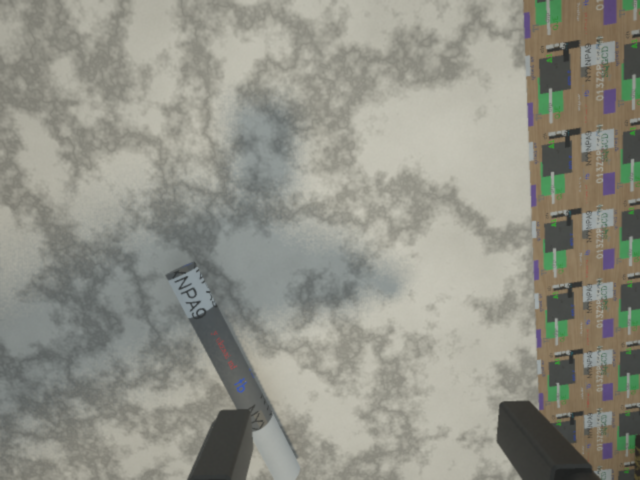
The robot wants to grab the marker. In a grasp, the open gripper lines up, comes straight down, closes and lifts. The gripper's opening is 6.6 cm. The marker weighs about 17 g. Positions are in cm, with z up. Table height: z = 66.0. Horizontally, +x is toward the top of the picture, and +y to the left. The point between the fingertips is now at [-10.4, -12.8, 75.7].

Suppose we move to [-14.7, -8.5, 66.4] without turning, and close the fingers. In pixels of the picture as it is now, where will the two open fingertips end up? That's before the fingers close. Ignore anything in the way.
[214, 372] and [327, 368]

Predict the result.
It's held firmly, and lifts cleanly.
